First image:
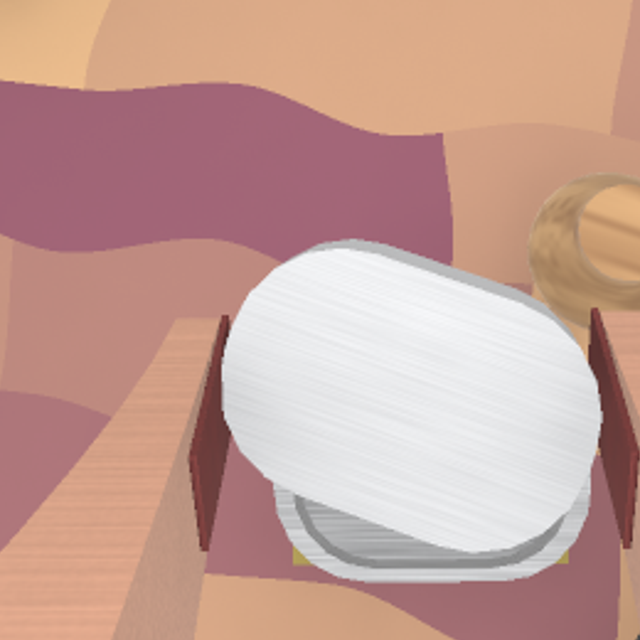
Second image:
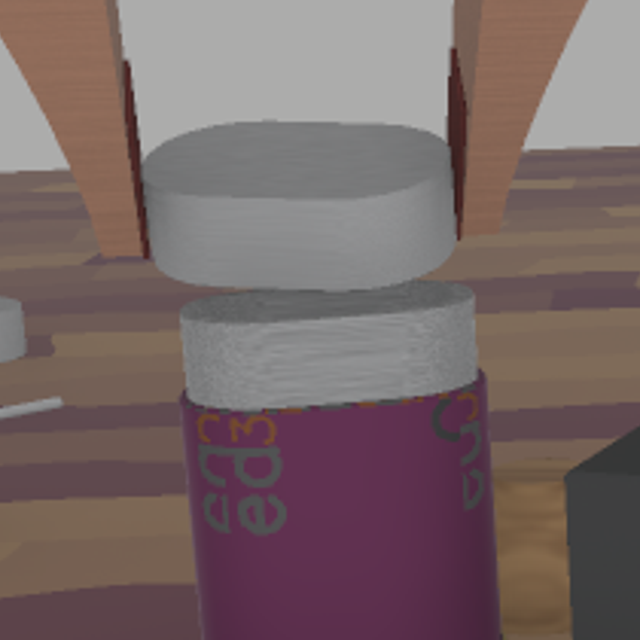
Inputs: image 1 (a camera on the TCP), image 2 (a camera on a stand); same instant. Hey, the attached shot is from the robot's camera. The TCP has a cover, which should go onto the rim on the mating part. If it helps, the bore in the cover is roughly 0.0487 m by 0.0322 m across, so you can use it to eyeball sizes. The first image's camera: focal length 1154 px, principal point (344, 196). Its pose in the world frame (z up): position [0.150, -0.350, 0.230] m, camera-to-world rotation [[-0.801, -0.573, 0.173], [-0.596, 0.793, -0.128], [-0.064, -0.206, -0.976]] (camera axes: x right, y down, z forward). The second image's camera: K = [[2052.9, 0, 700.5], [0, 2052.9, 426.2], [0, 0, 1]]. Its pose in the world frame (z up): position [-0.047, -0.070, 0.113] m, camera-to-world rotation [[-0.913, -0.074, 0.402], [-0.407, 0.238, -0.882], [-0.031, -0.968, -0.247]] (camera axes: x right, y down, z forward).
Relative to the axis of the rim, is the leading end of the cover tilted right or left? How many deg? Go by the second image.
2 deg right
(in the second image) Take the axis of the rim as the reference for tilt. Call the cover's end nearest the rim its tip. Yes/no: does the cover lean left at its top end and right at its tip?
yes
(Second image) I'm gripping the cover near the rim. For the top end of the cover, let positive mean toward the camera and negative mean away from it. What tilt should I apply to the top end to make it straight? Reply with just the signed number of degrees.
-14
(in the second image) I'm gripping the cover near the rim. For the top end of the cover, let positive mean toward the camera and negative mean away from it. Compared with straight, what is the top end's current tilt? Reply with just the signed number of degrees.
14
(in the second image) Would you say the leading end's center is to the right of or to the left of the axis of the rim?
left
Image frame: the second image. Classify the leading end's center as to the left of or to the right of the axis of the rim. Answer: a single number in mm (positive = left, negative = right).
3
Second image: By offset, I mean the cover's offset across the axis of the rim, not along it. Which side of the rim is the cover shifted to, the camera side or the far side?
The far side, 14 mm.
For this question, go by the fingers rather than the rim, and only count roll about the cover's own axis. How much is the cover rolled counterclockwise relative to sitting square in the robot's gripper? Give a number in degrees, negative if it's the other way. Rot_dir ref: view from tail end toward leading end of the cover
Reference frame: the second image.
-20
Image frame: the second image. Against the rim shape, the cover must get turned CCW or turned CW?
CCW
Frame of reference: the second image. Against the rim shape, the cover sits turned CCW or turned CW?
CW
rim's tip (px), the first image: (430, 473)
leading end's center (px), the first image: (412, 376)
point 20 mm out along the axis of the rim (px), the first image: (432, 477)
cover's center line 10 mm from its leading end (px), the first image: (409, 390)
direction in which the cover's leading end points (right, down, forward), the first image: [0.10, -0.04, 0.99]
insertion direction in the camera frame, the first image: [0.06, 0.21, 0.98]
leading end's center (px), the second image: (306, 247)
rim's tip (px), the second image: (327, 300)
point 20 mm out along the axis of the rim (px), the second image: (318, 179)
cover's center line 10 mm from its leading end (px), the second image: (300, 192)
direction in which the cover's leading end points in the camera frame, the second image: [0.02, 0.88, 0.48]
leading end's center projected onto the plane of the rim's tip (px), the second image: (309, 287)
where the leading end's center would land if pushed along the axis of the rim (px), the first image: (413, 378)
